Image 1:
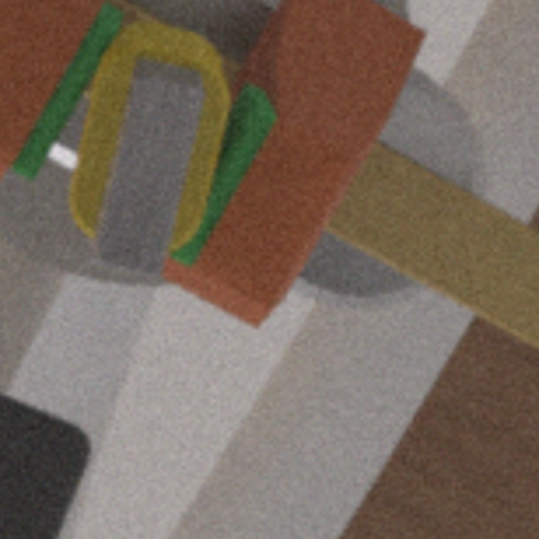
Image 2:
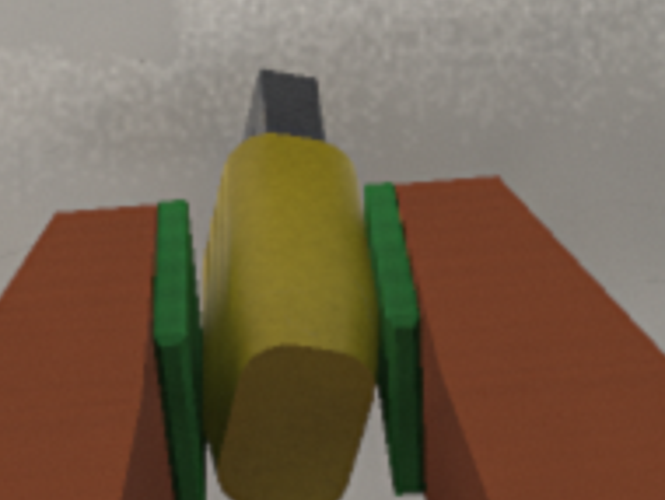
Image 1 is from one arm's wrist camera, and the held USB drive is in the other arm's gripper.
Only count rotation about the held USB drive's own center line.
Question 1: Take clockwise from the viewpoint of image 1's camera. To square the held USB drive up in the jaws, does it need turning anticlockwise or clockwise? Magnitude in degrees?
Clockwise, 16.1°

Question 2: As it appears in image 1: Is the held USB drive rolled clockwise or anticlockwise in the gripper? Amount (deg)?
Anticlockwise, 16.1°

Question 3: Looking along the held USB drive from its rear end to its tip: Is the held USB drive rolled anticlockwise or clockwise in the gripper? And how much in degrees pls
Clockwise, 16.1°
